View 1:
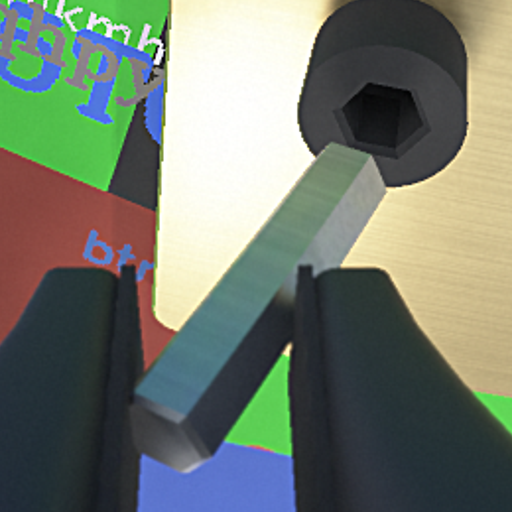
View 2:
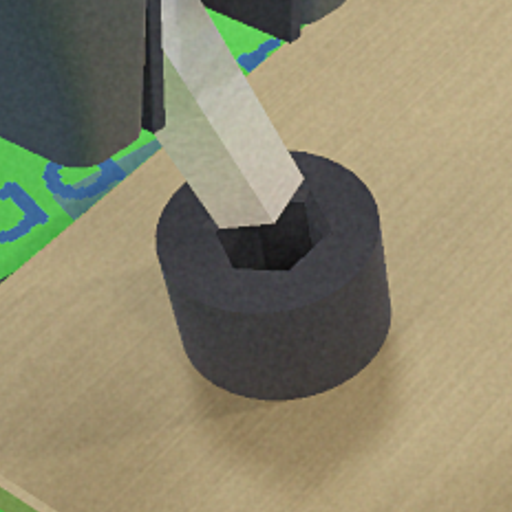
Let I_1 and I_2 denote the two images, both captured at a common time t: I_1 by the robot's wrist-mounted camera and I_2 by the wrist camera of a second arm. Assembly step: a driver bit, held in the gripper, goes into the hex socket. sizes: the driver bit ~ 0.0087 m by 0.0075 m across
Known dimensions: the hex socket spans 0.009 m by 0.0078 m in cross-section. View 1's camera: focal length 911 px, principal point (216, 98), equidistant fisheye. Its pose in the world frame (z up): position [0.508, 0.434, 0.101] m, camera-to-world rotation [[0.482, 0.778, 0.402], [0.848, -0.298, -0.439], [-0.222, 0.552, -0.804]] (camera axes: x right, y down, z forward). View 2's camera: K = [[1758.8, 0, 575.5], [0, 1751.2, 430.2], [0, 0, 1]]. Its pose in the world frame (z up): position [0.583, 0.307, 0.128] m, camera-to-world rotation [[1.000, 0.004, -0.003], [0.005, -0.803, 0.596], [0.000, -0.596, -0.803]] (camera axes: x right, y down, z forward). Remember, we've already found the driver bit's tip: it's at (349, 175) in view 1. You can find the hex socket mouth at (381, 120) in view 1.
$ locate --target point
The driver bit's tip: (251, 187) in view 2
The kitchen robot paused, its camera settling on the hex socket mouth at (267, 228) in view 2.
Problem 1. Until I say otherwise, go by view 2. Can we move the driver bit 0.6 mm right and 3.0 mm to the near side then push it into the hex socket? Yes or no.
No. That move goes the wrong way. Tilt the driver bit's rear end 12 degrees right and 11 degrees to the far side, pivoting on its leading end. Roll it 5 degrees clockwise, as seen from its rear end. Move the driver bit 0.6 mm right and 3.0 mm to the far side. Then guide it straight in.
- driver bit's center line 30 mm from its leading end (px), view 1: (201, 381)
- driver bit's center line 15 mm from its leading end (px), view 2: (182, 78)
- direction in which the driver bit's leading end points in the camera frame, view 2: [0.16, 0.39, 0.91]
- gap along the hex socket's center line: 7.9 mm
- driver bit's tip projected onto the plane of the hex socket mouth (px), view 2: (266, 255)
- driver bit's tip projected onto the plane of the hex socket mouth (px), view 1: (357, 130)

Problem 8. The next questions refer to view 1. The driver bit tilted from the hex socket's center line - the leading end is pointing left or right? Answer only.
right

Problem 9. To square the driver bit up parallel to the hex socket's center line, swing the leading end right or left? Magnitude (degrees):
left, 16 degrees

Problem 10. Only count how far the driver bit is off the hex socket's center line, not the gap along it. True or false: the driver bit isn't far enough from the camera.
False

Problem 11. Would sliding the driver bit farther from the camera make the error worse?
Yes
